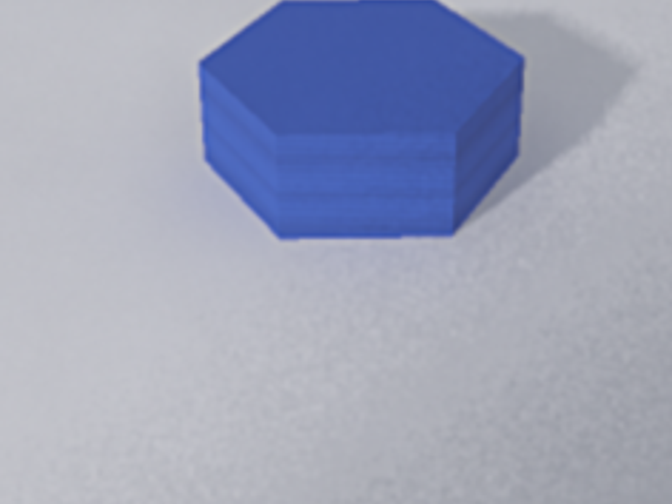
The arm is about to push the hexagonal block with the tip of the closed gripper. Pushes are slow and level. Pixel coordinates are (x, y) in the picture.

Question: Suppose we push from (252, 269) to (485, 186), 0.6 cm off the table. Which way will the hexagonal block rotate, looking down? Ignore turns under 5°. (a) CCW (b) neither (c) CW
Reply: a
